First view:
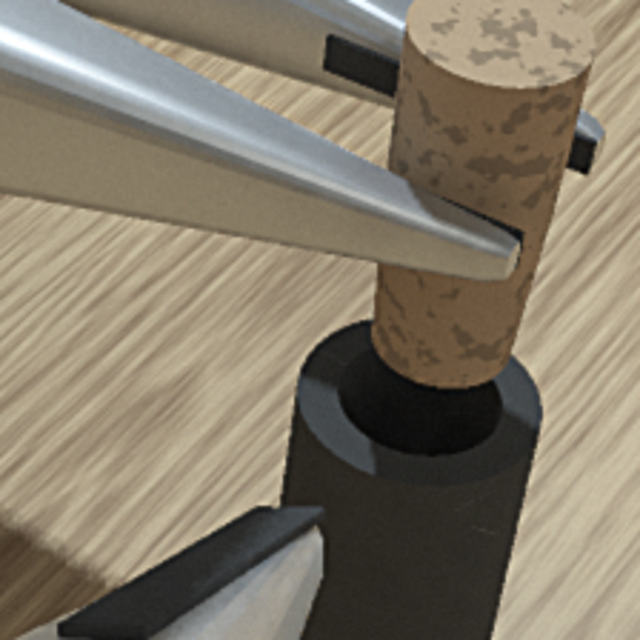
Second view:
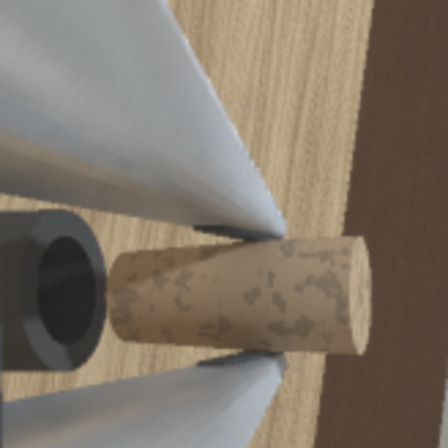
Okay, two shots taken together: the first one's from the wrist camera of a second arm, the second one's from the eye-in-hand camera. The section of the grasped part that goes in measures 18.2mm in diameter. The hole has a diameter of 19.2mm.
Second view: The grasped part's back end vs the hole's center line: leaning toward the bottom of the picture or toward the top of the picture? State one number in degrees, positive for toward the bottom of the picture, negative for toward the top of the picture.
0
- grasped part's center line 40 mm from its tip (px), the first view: (498, 43)
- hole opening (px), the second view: (68, 291)
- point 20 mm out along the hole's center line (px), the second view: (174, 289)
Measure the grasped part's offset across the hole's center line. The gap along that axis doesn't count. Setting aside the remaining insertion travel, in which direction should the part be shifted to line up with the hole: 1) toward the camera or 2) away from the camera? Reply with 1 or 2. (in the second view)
1
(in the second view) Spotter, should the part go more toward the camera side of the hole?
Yes
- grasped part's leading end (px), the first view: (441, 339)
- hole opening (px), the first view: (420, 397)
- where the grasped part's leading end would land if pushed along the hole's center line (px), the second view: (73, 297)
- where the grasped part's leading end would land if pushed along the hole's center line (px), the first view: (428, 408)
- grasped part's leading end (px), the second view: (128, 297)
